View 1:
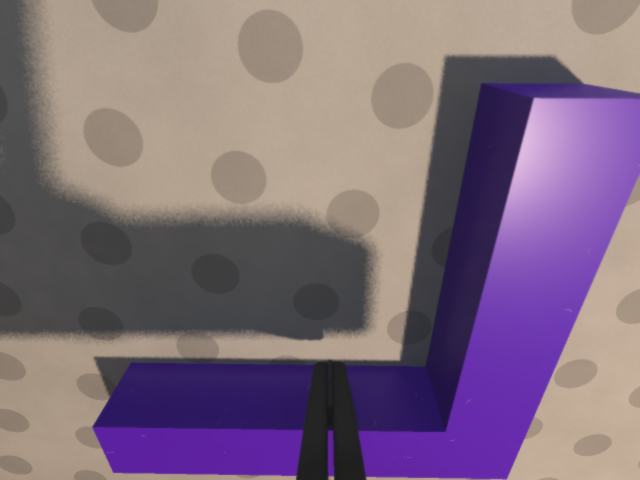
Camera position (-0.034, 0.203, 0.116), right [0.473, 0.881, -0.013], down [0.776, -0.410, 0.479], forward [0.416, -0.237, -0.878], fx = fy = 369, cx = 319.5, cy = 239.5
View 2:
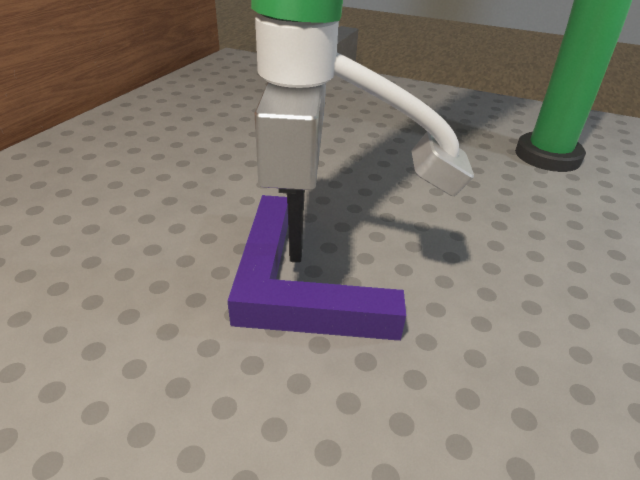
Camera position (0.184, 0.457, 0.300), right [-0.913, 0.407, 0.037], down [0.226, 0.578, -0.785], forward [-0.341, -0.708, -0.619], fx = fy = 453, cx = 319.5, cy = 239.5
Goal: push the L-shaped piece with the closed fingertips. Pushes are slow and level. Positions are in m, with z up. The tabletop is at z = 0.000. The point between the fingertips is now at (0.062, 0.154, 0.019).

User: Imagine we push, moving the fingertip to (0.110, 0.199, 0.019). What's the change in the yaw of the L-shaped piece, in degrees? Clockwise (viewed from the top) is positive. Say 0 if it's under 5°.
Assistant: 0

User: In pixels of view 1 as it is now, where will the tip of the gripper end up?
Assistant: (485, 407)
